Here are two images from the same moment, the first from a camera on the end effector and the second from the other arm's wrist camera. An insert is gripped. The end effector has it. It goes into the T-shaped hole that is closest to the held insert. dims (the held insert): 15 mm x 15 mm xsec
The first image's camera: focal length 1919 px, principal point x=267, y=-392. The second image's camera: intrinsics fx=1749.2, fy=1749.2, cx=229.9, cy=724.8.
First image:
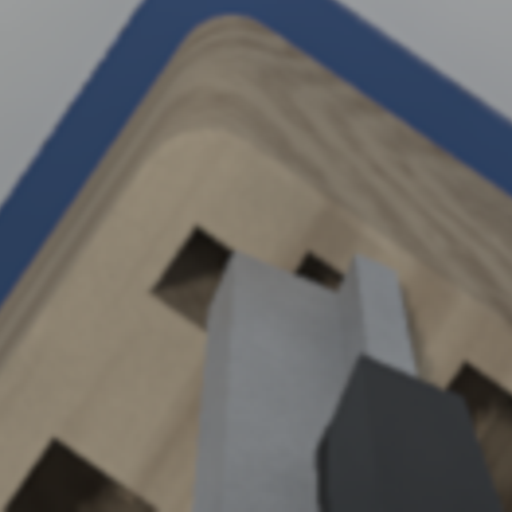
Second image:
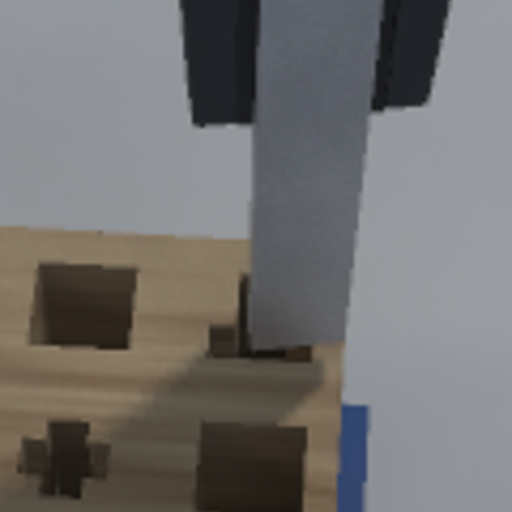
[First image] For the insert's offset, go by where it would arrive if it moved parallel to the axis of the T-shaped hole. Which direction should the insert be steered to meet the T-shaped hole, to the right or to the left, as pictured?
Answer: It should be steered to the left.
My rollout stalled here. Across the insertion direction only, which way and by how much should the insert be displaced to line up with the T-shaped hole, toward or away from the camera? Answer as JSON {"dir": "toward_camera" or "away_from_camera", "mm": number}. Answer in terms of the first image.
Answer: {"dir": "away_from_camera", "mm": 2.5}
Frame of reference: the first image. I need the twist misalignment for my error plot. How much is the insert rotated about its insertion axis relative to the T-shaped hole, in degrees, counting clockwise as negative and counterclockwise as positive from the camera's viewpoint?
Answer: 11°
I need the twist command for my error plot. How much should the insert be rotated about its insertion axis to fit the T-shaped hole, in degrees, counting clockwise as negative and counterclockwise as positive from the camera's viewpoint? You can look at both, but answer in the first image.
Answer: -11°
